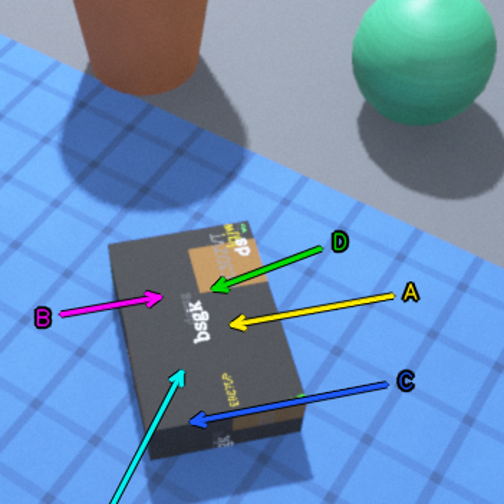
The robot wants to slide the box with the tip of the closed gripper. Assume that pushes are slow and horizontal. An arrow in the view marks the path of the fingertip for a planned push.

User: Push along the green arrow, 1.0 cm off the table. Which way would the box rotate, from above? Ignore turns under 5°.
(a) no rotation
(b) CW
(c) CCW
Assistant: c
